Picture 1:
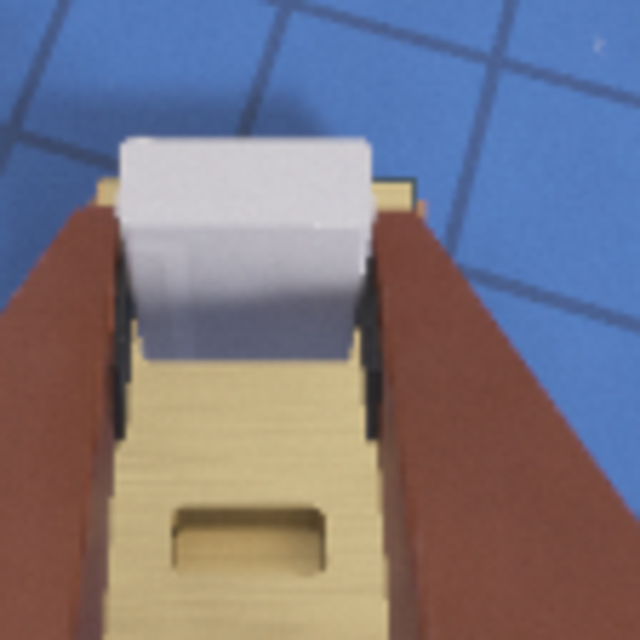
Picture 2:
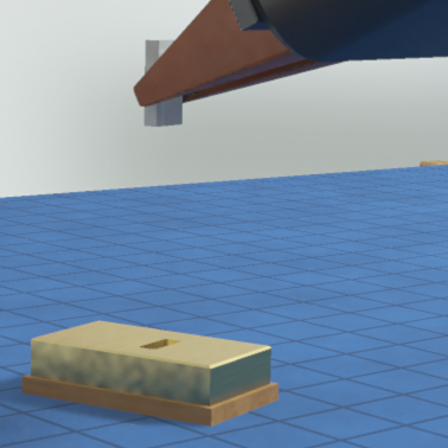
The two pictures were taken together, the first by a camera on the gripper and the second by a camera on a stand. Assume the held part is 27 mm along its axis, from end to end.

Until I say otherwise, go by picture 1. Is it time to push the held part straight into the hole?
Yes. It's lined up and straight, so push it straight in.
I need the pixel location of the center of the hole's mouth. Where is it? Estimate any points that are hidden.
[248, 540]
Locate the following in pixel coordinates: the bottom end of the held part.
[246, 324]
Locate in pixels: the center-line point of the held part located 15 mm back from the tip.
[245, 252]
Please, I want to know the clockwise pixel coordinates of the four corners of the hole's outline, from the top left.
[171, 505], [325, 507], [327, 576], [170, 574]
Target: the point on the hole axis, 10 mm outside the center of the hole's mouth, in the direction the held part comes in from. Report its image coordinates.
[248, 519]
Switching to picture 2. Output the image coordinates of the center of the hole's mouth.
[160, 344]
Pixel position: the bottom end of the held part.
[163, 125]
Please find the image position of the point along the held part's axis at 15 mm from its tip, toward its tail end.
[164, 78]
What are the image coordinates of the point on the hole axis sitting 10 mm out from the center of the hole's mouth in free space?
[160, 314]
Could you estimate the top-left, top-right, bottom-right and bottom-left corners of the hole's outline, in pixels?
[137, 347], [165, 338], [182, 341], [154, 349]
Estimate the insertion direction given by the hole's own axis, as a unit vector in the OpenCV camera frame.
[-0.04, 0.99, 0.16]
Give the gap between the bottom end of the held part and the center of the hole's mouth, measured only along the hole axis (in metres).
0.071
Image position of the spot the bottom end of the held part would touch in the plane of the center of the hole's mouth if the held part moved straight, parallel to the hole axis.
[159, 344]
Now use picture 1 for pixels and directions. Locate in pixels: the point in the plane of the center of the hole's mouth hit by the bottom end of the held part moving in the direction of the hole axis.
[248, 539]
